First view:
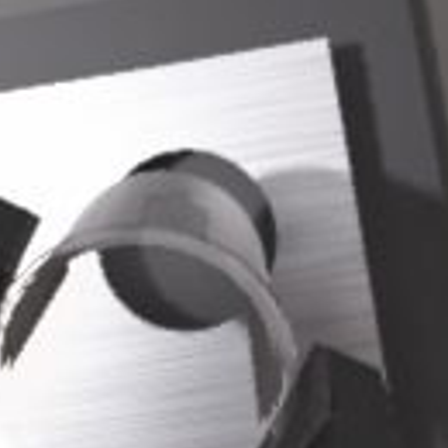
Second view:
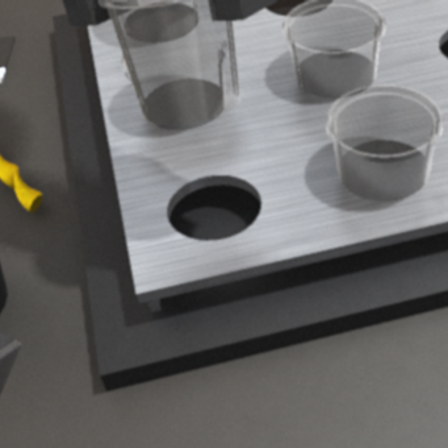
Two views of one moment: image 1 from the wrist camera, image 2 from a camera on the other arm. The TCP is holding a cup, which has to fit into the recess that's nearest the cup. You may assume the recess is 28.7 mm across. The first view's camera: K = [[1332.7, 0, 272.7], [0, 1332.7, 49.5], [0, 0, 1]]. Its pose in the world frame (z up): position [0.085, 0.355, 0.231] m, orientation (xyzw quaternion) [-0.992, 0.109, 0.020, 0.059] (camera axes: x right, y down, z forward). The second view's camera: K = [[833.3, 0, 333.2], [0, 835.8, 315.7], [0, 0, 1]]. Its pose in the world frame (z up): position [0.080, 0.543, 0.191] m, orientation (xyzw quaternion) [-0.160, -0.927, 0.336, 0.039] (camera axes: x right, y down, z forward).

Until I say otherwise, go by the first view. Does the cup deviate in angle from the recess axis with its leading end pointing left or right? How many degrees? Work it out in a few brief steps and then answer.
Leading end at [163, 267]
30 mm back along its center line: [141, 370]
If it were straight, that would be at [126, 280]
The difference has a component of 13.5 px right
At about 9.09 px/mm, that's 13.5 / 9.09 = 1.5 mm
Its back end leans asin(1.5 / 30) = 3° that way, so its leading end points left
Final answer: 3 degrees left

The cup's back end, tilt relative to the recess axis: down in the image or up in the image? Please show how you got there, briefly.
Leading end at [163, 267]
30 mm back along its center line: [141, 370]
If it were straight, that would be at [126, 280]
The difference has a component of 91.5 px down in the image
At about 9.31 px/mm, that's 91.5 / 9.31 = 9.8 mm
Its back end leans asin(9.8 / 30) = 19° that way, so its leading end points up in the image
Final answer: Down

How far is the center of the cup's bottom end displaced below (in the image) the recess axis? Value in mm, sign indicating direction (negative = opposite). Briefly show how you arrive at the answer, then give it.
Leading end at [163, 267], recess at [186, 239]
Gap along the axis ≈ 34.0 mm
Pushed straight in, it lands at [192, 256]
Its miss has a component of 16.9 px down in the image
Scale that way ≈ 6.44 px/mm
Offset = 16.9 / 6.44 = 2.6 mm
Final answer: 2.6

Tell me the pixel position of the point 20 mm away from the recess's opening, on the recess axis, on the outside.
[169, 243]

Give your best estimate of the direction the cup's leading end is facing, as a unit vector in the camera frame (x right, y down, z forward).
[0.00, -0.22, 0.98]

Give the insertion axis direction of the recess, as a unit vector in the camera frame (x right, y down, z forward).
[0.05, 0.11, 0.99]

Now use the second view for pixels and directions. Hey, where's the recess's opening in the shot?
[214, 206]

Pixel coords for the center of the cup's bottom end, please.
[192, 107]

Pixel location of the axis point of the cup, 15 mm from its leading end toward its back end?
[180, 51]

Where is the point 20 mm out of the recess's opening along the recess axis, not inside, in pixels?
[204, 154]

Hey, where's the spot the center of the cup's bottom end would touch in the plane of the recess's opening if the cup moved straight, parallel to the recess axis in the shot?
[210, 201]

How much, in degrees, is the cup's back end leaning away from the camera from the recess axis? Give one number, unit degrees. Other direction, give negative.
19

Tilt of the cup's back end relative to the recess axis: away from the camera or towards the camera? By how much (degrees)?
19 degrees away
